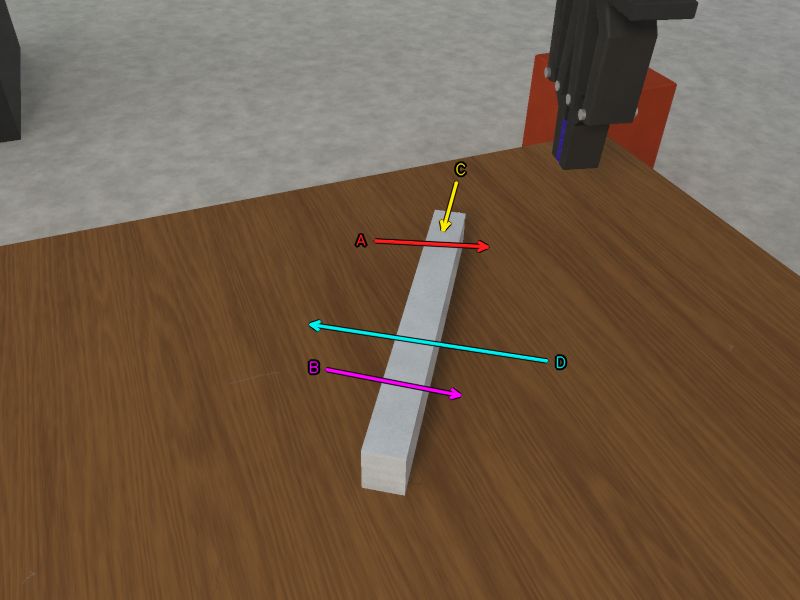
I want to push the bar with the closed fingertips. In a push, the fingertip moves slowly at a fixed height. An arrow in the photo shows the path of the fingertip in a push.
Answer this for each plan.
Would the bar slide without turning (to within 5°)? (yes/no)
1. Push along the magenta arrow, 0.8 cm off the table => no
